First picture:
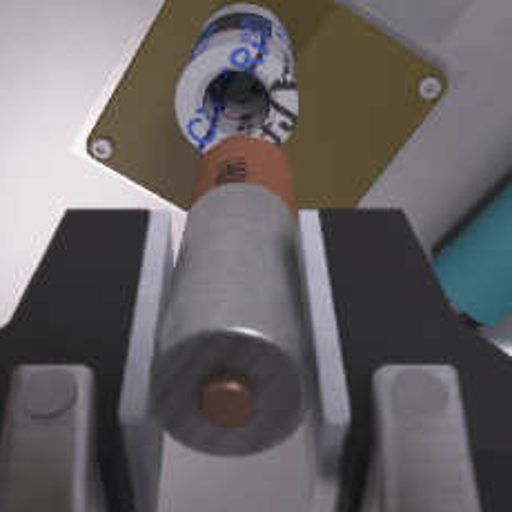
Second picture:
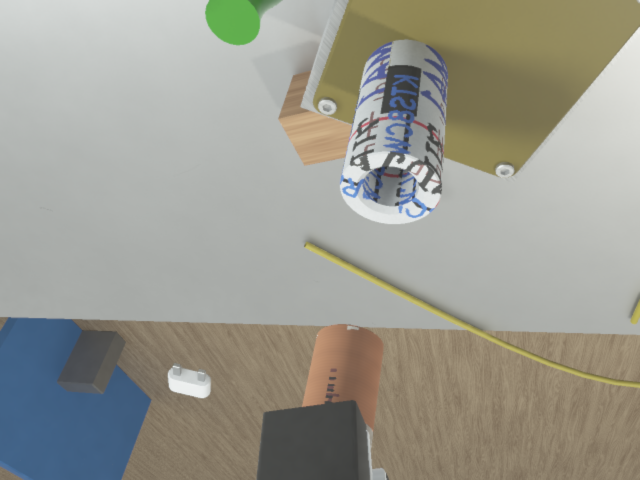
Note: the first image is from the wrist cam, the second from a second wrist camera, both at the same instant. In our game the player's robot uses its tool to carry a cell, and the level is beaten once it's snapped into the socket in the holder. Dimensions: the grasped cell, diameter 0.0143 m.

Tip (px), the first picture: (244, 177)
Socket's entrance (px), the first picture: (236, 105)
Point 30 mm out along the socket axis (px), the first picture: (229, 156)
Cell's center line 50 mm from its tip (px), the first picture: (227, 398)
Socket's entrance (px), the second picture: (389, 191)
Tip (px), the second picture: (350, 340)
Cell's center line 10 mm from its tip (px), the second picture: (343, 384)
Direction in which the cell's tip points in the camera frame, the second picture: [0.18, -0.76, 0.62]
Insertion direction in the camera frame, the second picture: [0.17, -0.76, 0.62]
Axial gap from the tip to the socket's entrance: 48 mm
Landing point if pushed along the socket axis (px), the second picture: (375, 183)
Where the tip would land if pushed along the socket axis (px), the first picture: (250, 90)
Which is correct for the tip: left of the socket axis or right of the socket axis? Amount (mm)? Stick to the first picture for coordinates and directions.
Right, 3 mm
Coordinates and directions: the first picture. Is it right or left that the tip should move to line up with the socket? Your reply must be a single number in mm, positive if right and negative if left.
-3
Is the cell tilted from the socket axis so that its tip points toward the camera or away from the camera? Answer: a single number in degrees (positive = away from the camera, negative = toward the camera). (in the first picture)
0
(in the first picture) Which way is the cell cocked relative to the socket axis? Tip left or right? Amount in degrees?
0°
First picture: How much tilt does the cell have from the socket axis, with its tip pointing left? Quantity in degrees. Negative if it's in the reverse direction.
0
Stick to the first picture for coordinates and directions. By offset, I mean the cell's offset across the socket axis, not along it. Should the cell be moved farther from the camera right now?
Yes
